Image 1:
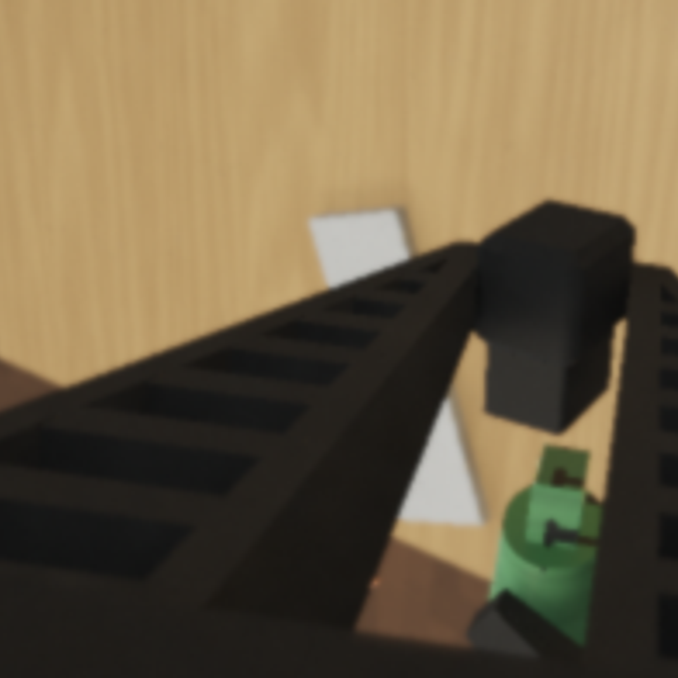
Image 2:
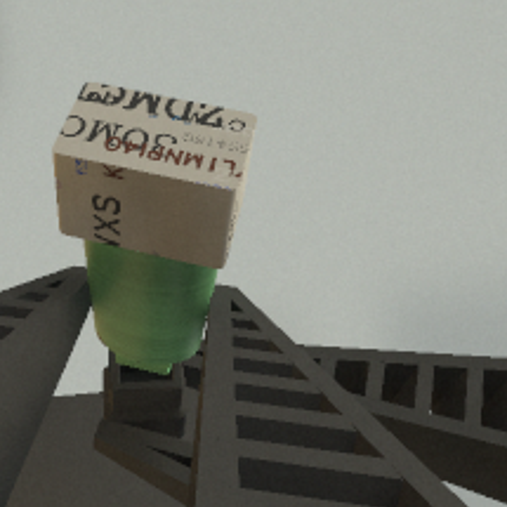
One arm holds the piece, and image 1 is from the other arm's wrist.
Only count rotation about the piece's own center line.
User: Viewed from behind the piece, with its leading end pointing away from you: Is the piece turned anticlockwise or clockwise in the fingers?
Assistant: clockwise
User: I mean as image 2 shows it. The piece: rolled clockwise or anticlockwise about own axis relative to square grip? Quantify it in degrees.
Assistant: 7 degrees clockwise
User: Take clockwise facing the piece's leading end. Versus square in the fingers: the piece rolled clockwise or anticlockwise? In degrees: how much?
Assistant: 7 degrees anticlockwise
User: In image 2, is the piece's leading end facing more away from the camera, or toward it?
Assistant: away
